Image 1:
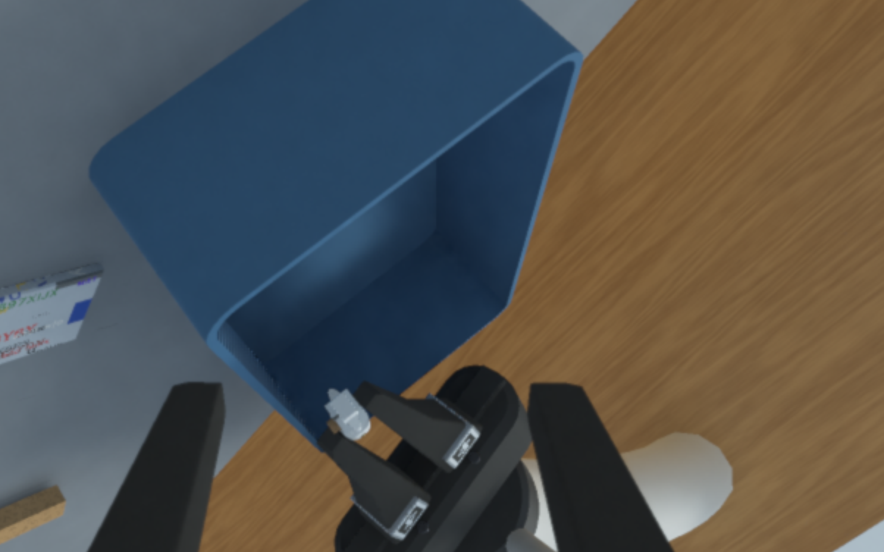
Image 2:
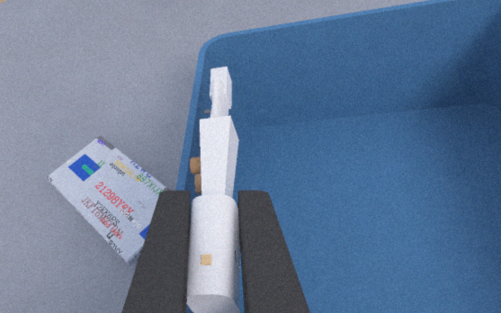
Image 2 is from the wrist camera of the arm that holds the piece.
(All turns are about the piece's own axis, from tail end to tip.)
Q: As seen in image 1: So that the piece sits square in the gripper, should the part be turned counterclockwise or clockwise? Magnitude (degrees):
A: 13.5 degrees counterclockwise
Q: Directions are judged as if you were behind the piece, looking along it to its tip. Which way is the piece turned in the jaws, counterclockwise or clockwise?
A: Counterclockwise
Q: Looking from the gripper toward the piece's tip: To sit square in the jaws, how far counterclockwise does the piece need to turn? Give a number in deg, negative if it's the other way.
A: -13.5
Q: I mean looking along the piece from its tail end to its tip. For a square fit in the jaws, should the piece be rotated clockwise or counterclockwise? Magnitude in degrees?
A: 13.5 degrees clockwise
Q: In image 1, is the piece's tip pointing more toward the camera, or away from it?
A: Toward
